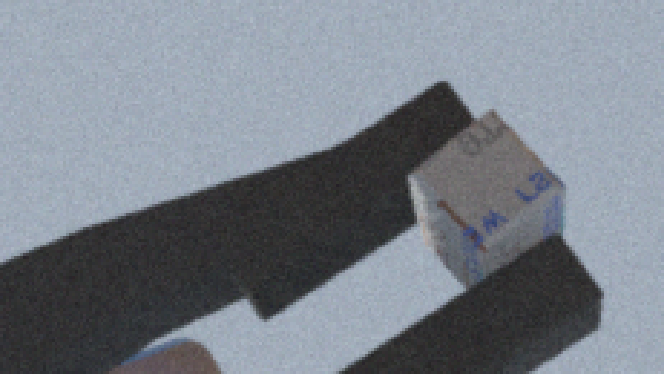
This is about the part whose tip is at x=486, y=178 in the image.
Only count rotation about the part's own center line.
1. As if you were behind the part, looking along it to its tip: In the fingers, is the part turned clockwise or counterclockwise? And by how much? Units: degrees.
6° clockwise
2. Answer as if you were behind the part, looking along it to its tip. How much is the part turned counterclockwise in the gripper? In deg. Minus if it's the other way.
-6
